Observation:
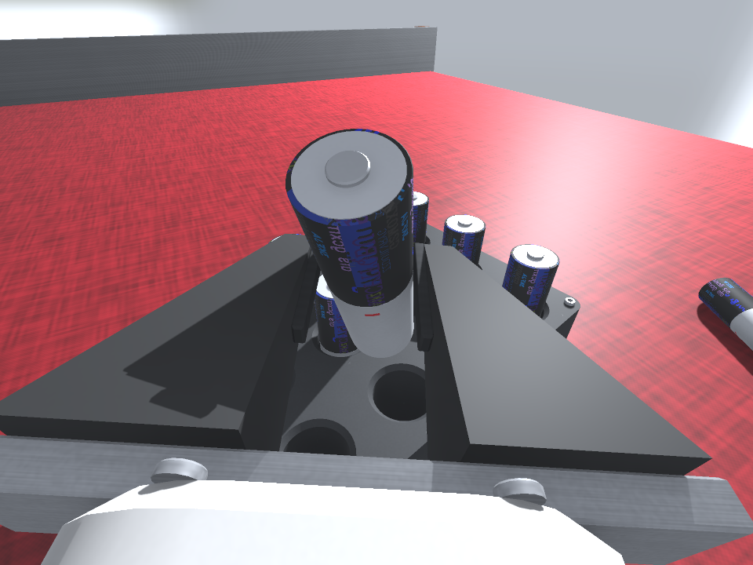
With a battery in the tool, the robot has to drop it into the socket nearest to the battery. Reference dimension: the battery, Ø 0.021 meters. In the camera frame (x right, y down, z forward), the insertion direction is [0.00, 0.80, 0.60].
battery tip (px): (381, 326)
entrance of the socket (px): (402, 390)
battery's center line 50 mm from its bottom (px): (363, 241)
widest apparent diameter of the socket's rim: 61 px
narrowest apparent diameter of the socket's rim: 50 px
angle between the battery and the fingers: 70°
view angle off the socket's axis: 37°
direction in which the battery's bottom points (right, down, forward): [0.09, 0.46, 0.88]
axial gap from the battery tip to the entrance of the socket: 35 mm
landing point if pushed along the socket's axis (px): (380, 393)
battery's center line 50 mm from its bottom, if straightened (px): (383, 180)
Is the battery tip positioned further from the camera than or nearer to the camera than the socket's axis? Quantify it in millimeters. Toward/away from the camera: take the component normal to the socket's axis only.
nearer, 2 mm
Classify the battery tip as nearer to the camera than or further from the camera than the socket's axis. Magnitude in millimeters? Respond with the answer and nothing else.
nearer, 2 mm
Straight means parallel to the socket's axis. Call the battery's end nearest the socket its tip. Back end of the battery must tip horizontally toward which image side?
Right
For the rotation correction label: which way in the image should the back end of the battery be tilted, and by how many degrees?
Right, 3°
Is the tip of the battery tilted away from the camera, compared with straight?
Yes
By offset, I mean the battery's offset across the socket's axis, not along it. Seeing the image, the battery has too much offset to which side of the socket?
The left
